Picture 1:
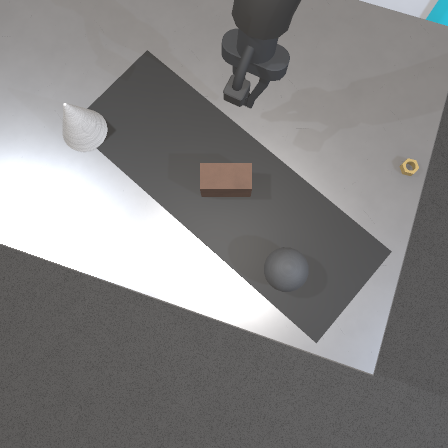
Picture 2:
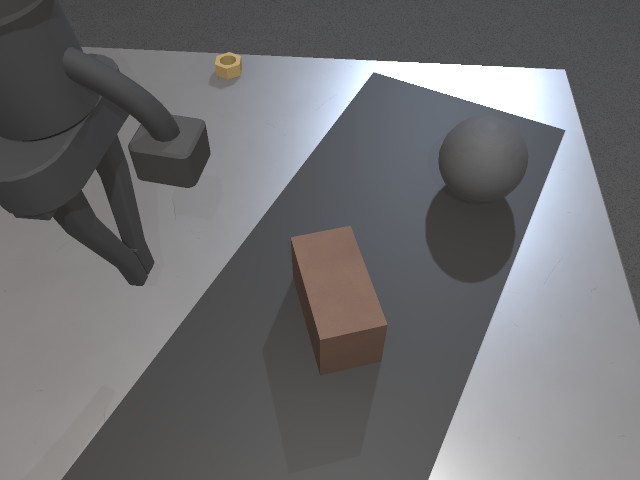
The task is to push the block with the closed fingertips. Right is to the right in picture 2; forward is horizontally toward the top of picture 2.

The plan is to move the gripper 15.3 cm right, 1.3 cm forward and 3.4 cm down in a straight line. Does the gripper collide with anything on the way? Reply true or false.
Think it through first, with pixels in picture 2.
Path of the gripper's tip: [142, 272] to [364, 285]
Height above the table: 5.2 cm to 1.9 cm
After 10.0 cm, a finger hits the block at [297, 271].
Answer: true
